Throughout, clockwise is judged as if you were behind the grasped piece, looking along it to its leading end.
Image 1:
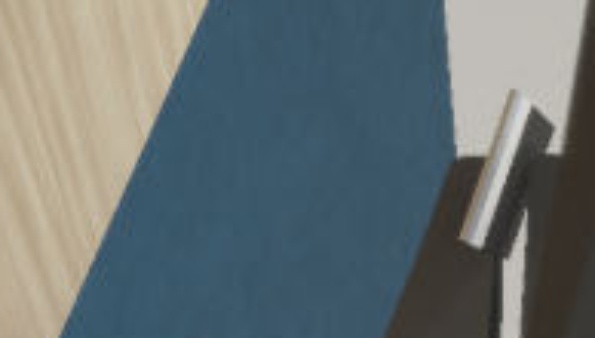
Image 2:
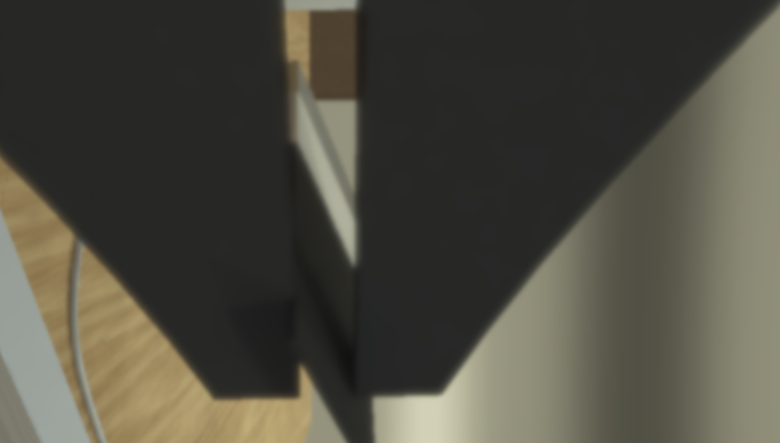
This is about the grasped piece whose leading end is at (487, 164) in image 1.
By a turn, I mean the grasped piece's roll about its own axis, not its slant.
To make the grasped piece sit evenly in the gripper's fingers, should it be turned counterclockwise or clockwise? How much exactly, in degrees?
Clockwise, 17°
